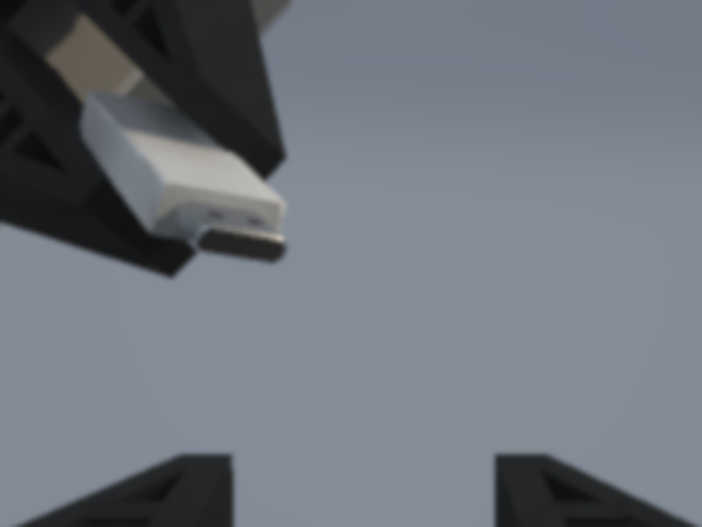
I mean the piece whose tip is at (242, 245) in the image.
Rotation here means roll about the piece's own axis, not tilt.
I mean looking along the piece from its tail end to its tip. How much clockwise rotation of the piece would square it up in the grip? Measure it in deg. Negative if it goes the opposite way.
-30

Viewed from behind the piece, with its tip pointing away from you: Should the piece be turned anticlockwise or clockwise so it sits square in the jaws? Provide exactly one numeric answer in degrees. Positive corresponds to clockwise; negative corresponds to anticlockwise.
-30

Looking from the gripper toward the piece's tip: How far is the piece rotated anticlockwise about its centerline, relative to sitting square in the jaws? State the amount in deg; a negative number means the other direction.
-30

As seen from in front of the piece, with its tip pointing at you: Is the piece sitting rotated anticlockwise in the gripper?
Yes
